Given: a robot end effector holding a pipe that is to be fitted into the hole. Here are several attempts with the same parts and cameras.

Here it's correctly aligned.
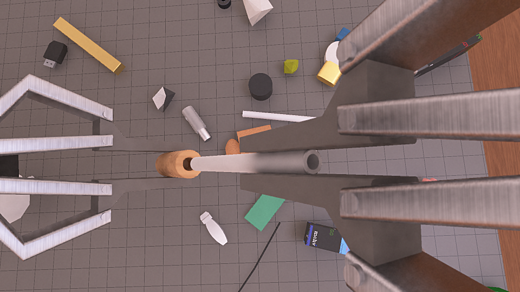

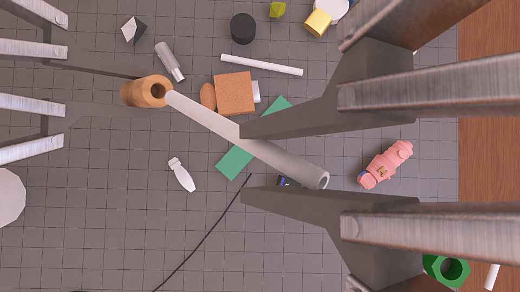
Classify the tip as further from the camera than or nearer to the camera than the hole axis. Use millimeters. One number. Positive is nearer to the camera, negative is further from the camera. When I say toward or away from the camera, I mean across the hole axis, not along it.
-3.1
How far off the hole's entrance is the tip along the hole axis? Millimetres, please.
7.9 mm

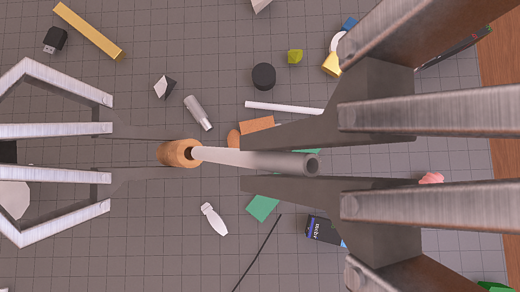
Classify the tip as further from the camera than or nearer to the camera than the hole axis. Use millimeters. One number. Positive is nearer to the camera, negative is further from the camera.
-1.3
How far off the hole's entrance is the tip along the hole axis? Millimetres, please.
6.6 mm

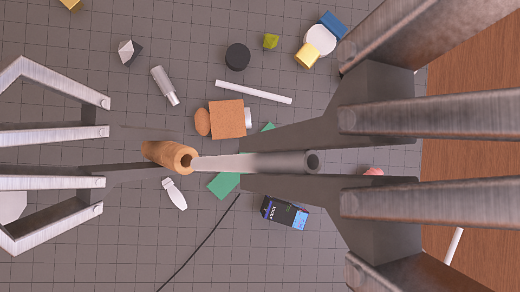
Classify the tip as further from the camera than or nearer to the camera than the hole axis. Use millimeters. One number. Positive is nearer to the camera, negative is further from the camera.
1.5
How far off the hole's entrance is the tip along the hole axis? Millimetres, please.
12.7 mm

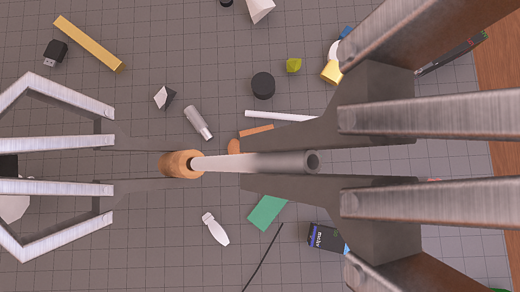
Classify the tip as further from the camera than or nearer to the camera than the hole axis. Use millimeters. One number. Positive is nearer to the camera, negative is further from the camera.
0.1
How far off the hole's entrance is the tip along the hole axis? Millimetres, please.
6.2 mm

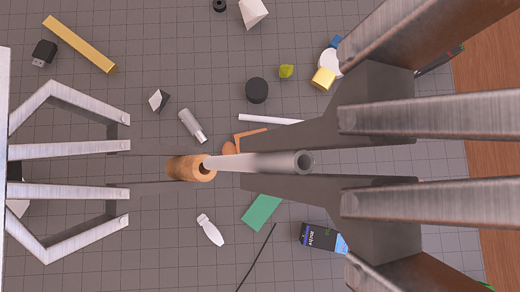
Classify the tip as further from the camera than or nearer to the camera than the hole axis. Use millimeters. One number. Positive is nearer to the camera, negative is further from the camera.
3.2
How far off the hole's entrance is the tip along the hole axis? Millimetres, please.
11.7 mm

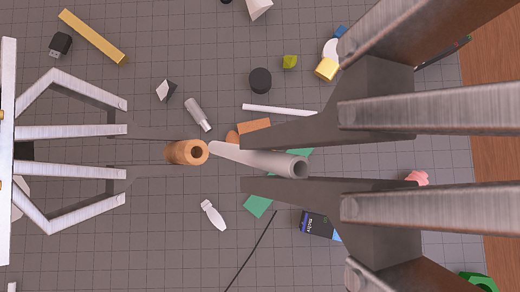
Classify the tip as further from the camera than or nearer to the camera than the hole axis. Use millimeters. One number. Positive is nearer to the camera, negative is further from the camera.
-0.1
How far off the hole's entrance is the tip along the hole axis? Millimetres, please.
26.1 mm
